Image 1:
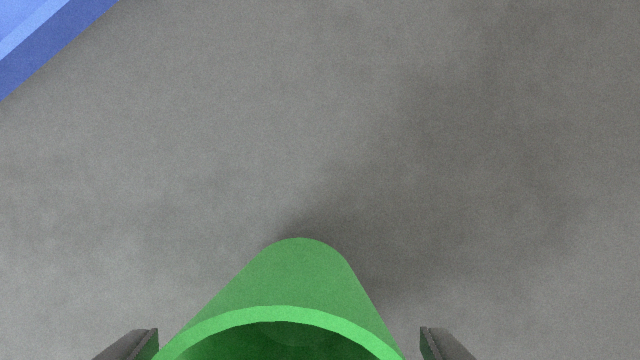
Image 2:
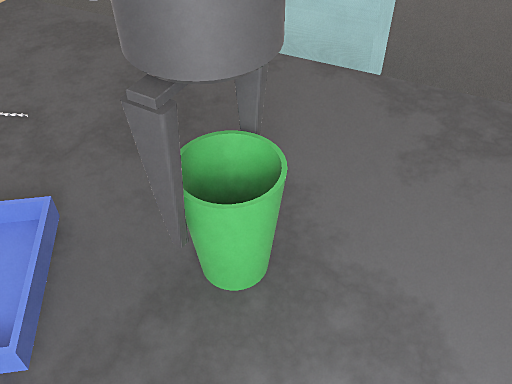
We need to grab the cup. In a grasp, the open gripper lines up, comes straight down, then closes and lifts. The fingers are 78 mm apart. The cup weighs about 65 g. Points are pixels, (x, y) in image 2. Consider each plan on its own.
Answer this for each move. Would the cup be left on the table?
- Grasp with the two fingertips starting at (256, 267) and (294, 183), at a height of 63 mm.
Yes.
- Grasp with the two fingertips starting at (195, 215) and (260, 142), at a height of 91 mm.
No.
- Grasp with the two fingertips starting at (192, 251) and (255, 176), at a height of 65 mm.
Yes.
